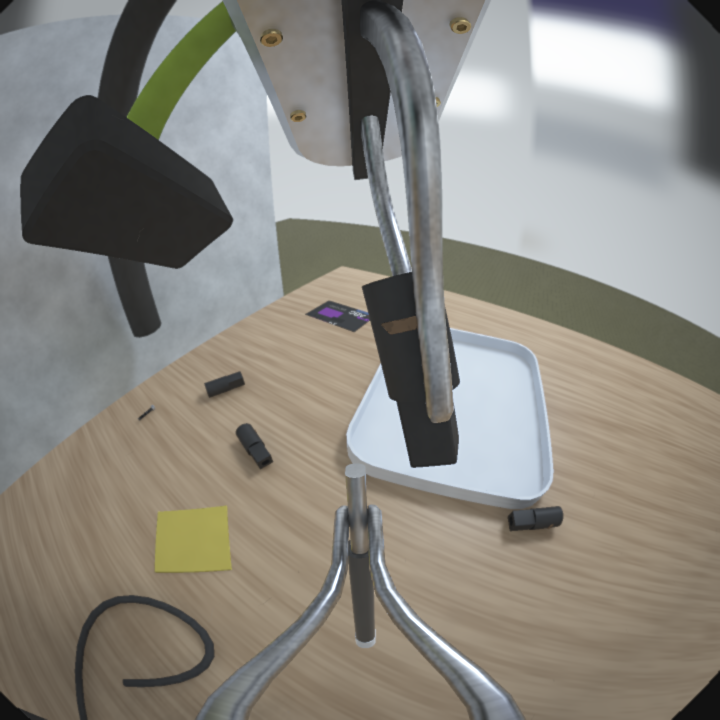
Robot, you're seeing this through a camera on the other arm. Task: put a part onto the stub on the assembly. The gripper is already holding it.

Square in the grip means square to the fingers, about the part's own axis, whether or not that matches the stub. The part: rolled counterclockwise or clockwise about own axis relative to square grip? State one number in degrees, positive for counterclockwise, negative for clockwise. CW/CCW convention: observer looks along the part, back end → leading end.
-20
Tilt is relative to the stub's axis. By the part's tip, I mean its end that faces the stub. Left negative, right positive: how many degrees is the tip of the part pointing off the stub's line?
11°
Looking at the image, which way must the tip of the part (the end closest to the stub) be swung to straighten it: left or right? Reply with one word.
left
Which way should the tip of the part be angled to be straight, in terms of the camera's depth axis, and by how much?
Toward the camera, 2°
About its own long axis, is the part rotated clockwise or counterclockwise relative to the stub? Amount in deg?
clockwise, 20°
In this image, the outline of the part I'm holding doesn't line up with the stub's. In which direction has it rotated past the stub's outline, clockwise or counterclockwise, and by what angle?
Clockwise, 20°.
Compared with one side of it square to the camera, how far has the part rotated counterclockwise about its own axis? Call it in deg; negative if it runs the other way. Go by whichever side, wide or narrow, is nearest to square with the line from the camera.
-11
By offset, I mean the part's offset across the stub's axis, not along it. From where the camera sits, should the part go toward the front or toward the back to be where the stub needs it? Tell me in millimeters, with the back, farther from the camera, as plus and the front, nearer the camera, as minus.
-2.6 mm
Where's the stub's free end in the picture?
[355, 470]
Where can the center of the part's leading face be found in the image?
[436, 452]
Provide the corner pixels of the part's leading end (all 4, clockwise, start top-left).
[419, 442], [459, 437], [457, 464], [410, 468]
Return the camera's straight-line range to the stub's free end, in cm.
7.3 cm
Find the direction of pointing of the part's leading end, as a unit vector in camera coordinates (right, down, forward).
[0.25, 0.96, 0.13]
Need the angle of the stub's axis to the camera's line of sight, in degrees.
60°
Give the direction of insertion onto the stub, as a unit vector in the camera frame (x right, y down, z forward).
[0.06, 0.99, 0.13]
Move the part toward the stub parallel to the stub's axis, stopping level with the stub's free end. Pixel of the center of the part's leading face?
[435, 463]
